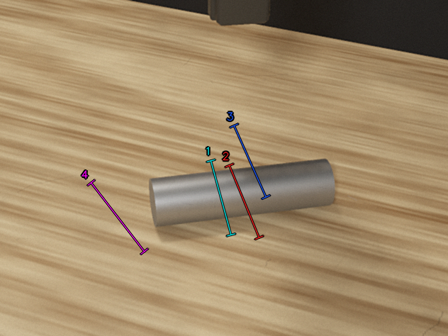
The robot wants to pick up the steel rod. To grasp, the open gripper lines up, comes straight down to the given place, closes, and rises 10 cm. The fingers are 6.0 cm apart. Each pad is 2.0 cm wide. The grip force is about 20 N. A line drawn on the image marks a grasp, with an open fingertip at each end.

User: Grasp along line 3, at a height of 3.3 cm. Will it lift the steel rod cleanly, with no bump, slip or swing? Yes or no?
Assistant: No
